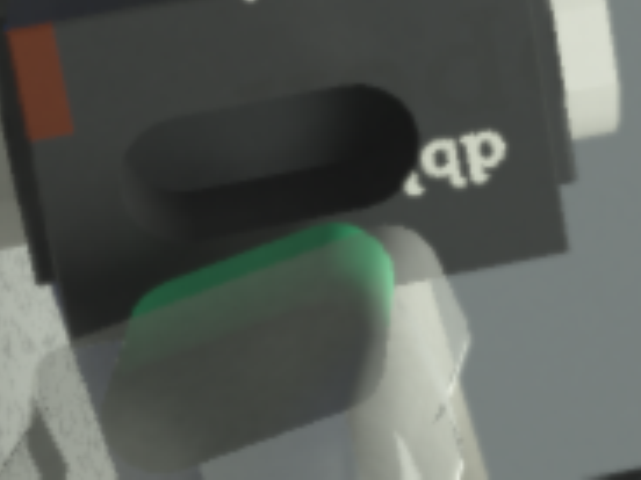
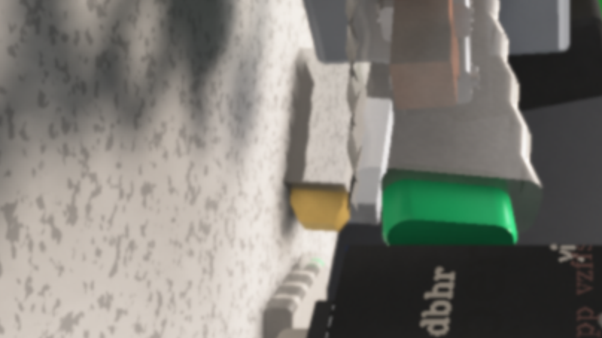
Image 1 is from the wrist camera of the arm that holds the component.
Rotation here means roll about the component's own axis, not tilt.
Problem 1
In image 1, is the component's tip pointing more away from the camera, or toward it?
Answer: away

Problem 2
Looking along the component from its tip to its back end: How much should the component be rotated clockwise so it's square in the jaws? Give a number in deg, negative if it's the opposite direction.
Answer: -15

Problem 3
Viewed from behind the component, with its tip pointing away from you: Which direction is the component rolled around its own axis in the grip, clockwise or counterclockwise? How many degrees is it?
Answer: counterclockwise, 15°
